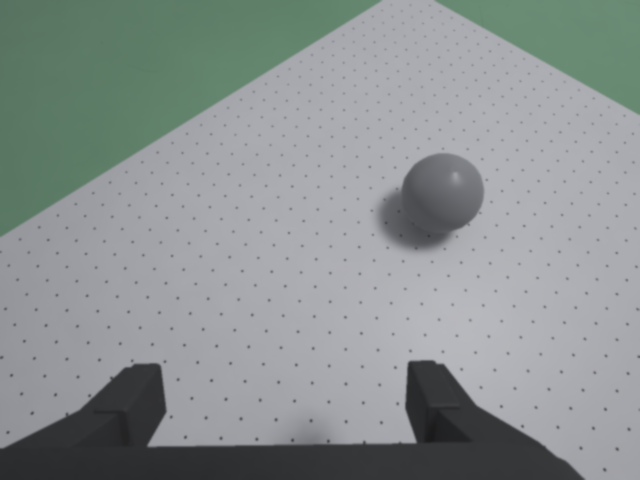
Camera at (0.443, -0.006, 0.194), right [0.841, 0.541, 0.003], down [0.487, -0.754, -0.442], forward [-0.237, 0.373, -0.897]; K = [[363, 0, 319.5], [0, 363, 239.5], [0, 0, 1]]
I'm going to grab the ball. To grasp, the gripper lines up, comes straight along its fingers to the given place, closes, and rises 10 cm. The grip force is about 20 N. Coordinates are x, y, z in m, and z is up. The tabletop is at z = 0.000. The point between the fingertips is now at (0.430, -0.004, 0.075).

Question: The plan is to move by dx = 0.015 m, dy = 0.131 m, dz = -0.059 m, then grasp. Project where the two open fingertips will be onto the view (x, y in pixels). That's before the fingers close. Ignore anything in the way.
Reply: (384, 204) and (511, 203)

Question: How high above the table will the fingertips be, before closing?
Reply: 0.016 m

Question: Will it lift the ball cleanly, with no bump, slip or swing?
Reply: Yes

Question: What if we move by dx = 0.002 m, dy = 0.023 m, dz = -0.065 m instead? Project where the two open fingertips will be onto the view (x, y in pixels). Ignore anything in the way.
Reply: (251, 358) and (401, 356)

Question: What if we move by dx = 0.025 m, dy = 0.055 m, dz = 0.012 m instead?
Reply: (331, 272) and (563, 269)

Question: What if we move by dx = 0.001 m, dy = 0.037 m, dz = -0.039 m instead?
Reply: (259, 319) and (426, 317)

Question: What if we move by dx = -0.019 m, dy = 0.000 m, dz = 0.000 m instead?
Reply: (120, 353) and (352, 350)
